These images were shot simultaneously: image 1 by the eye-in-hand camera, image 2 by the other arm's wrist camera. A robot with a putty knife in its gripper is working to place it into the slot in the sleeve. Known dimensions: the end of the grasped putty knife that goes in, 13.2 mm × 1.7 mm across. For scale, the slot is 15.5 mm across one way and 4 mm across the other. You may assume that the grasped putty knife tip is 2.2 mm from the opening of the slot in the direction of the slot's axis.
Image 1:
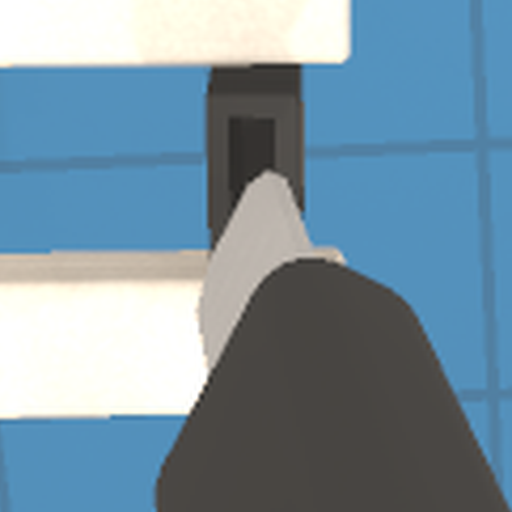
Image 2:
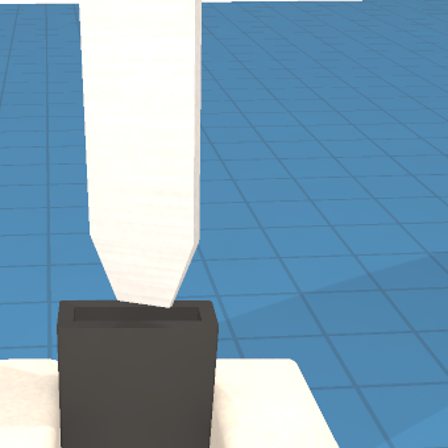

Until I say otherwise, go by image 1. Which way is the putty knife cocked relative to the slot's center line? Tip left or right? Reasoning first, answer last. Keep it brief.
Tip at (234, 222)
50 mm back along its center line: (282, 397)
If it were straight, that would be at (208, 423)
The difference has a component of 69.7 px right
At about 14.74 px/mm, that's 69.7 / 14.74 = 4.7 mm
Its rear end leans asin(4.7 / 50) = 5° that way, so its tip points left
Final answer: Left
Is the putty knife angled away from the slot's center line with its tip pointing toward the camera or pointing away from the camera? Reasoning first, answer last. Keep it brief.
Tip at (234, 222)
50 mm back along its center line: (282, 397)
If it were straight, that would be at (208, 423)
The difference has a component of 34.1 px toward the camera
At about 13.86 px/mm, that's 34.1 / 13.86 = 2.5 mm
Its rear end leans asin(2.5 / 50) = 3° that way, so its tip points away from the camera
Final answer: Away
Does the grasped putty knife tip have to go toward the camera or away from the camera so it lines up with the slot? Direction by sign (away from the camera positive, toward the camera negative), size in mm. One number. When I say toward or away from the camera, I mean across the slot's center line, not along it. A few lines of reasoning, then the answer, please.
Image 1: tip at (234, 222), slot at (253, 206)
Image 2: tip at (144, 302), slot at (136, 313)
Let g be the gap along the axis, d the offset away from image 1's camera, and s the offset to the right in image 1
s ≈ -1.4 mm
In image 1 it looks 1.5 mm out along the axis: 0.27 g + 0.96 d + 0.01 s = 1.5
In image 2 it looks 1.3 mm out along the axis: 0.9 g - 0.04 d + 0.44 s = 1.3
Solving: g = 2.2 mm, d = 1.0 mm
Final answer: -1.0
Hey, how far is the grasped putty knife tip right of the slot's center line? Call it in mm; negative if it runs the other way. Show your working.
Tip at (234, 222), slot at (253, 206)
Gap along the axis ≈ 2.2 mm
Pushed straight in, it lands at (235, 215)
Its miss has a component of 16.6 px left
Scale that way ≈ 11.6 px/mm
Offset = 16.6 / 11.6 = 1.4 mm
Final answer: -1.4
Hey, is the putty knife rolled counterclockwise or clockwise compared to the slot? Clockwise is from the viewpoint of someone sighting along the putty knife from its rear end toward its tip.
Clockwise
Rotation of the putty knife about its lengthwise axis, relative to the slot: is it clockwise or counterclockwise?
Clockwise
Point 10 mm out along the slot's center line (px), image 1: (249, 239)
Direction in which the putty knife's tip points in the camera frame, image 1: [-0.14, -0.40, 0.90]
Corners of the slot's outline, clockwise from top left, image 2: (74, 306), (198, 306), (201, 321), (73, 321)
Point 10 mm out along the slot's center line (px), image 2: (138, 236)
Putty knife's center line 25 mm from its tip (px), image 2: (140, 82)
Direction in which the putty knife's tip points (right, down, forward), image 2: [0.03, 0.92, 0.40]
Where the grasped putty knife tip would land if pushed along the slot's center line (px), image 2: (144, 319)
